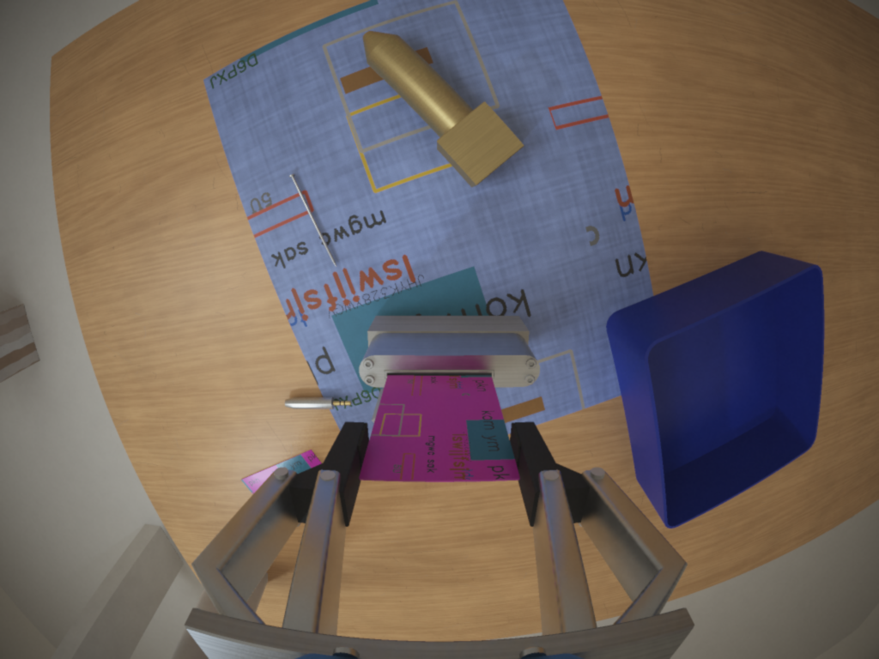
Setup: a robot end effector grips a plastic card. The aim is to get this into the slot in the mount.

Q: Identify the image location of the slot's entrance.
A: (439, 375)
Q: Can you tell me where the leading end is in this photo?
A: (439, 376)
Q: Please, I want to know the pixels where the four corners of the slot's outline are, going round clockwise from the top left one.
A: (386, 372), (491, 372), (491, 376), (387, 376)
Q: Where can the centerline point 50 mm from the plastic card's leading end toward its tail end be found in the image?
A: (439, 426)
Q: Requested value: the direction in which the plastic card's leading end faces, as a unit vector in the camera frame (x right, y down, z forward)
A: [0.00, -0.30, 0.95]
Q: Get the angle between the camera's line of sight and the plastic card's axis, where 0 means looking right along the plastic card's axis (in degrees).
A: 24.2 deg
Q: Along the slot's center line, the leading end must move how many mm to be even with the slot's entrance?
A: 2.9 mm
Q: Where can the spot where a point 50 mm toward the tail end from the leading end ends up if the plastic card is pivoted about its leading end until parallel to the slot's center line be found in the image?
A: (439, 426)
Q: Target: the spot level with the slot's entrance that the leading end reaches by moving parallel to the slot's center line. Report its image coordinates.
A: (439, 374)
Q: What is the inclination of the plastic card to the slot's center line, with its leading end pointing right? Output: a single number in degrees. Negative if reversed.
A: 0.0
